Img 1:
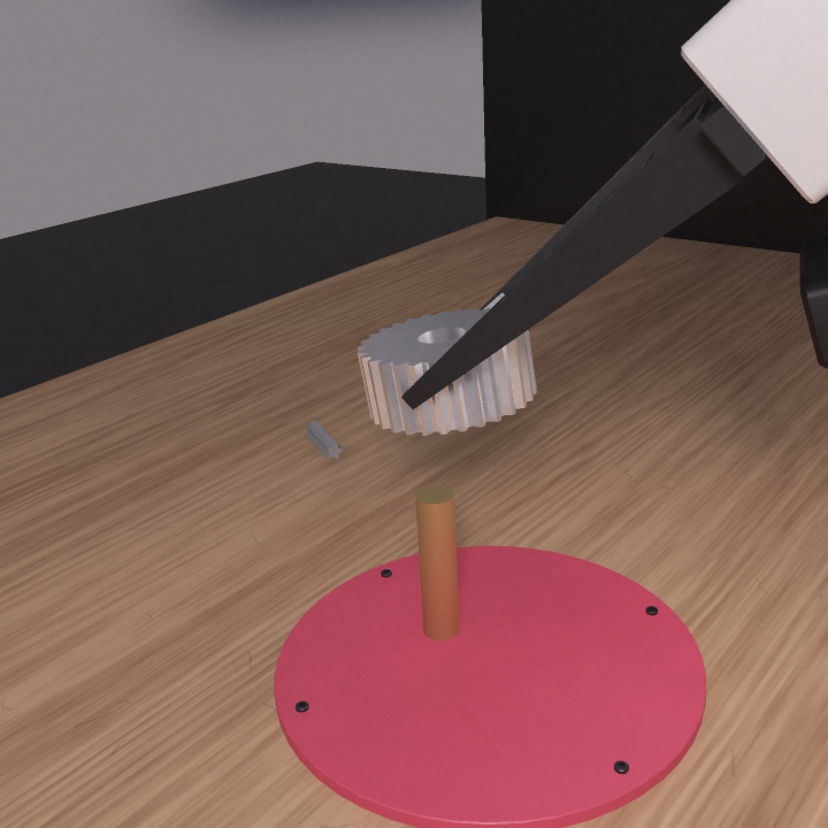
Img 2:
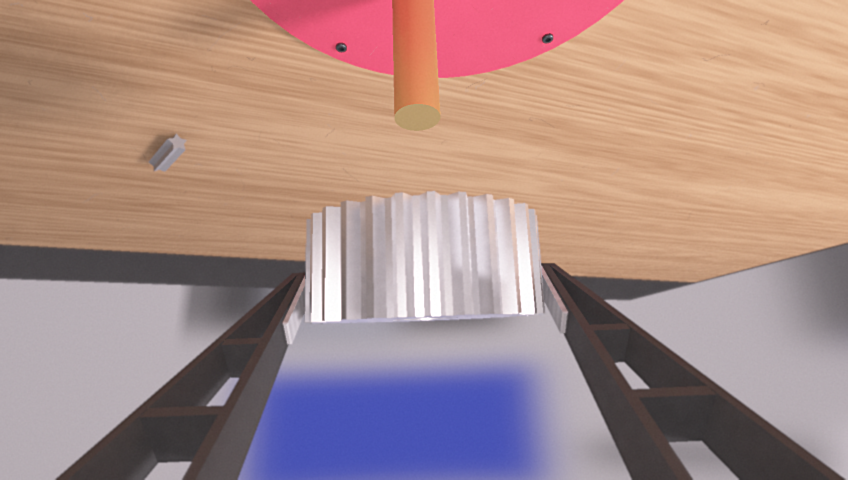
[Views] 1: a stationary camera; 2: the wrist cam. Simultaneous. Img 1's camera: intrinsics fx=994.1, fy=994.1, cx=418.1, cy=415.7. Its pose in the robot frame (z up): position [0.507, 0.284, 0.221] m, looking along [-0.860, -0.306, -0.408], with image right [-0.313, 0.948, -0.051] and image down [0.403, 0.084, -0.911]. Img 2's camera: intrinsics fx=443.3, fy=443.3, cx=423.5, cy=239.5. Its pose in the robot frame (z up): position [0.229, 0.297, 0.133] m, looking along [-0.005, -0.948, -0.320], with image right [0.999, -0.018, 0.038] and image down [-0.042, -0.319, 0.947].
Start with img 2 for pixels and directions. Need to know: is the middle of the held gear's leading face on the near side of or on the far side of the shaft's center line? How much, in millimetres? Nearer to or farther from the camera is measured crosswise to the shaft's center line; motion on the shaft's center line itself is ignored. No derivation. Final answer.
7.8 mm to the near side

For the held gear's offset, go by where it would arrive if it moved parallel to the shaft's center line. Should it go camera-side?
No.
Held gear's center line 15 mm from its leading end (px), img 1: [445, 356]
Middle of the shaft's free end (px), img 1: [434, 494]
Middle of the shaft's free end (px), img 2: [417, 118]
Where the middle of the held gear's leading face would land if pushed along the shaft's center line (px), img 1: [456, 497]
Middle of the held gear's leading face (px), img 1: [453, 400]
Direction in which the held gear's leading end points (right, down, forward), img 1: [0.17, 0.92, 0.36]
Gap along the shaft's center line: 35.1 mm

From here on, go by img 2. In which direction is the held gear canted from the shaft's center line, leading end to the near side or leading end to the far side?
Near side
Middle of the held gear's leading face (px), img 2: [421, 225]
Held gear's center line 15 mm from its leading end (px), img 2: [423, 287]
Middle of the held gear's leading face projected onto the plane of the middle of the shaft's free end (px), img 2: [416, 100]
